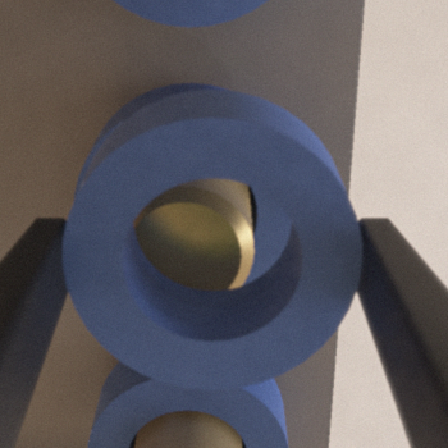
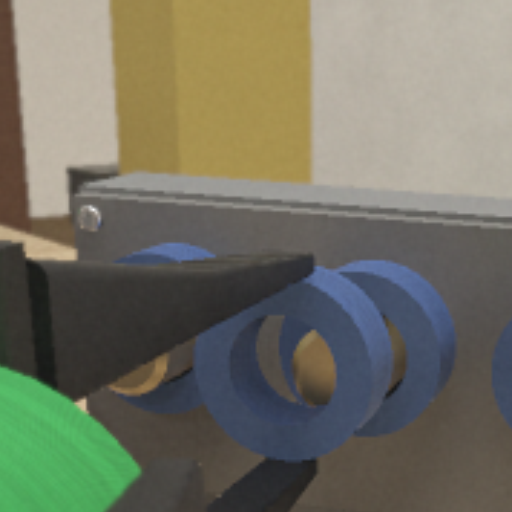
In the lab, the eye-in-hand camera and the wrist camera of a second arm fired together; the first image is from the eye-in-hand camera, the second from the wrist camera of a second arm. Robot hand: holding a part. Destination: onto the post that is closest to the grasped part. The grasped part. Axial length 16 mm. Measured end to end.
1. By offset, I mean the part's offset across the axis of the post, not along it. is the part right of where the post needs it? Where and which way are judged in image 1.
yes

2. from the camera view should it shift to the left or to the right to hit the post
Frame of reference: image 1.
to the left

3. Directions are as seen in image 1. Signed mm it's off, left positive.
-4.0 mm

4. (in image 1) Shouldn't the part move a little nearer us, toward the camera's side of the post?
No

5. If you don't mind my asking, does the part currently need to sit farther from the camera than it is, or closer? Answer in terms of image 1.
farther

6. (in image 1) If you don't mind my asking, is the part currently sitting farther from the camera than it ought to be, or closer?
closer
